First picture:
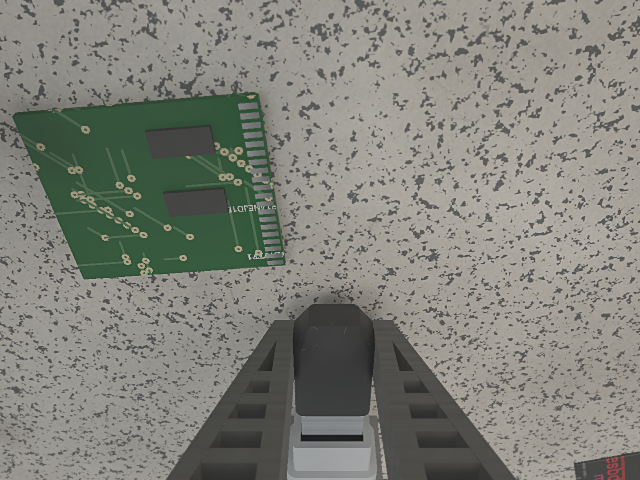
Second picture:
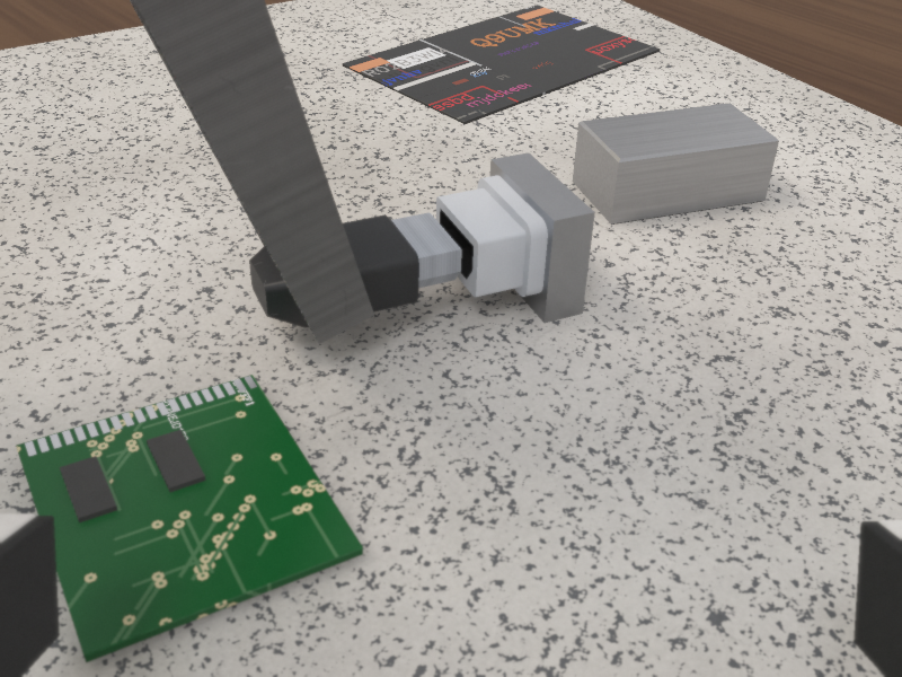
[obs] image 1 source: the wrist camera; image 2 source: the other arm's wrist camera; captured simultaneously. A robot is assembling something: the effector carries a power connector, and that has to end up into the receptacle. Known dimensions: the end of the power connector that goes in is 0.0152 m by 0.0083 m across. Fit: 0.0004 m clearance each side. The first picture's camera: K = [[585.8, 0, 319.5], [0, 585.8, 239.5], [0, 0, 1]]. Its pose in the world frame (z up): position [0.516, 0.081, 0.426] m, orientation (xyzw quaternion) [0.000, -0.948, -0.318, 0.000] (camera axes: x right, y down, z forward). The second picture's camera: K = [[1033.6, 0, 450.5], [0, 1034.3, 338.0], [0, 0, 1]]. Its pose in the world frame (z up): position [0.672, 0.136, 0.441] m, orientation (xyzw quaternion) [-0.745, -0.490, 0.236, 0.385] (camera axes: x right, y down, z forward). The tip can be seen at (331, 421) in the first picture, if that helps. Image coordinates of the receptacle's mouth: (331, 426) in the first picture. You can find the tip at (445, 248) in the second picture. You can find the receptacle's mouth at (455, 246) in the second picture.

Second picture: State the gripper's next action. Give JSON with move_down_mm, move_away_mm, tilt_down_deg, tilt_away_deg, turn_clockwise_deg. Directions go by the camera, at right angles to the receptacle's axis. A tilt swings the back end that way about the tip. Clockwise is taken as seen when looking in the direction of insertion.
{"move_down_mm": 0.0, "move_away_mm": 0.0, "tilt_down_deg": 0, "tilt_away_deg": 0, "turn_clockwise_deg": 0}
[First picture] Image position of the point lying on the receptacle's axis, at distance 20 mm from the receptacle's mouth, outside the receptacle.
(332, 375)
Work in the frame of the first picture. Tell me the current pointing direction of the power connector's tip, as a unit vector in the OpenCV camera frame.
[0.00, 0.80, 0.60]
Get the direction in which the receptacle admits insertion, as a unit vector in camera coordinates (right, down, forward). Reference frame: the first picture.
[0.00, 0.80, 0.60]
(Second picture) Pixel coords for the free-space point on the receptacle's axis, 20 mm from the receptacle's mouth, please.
(360, 266)
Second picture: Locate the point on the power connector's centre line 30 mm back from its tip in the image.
(298, 279)
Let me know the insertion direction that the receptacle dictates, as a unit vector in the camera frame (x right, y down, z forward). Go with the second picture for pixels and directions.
[0.91, -0.22, 0.34]
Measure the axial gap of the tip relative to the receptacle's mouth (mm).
2.2 mm
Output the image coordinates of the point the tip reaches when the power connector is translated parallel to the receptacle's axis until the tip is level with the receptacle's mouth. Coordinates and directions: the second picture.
(455, 246)
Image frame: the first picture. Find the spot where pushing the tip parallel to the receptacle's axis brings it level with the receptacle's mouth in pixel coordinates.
(331, 426)
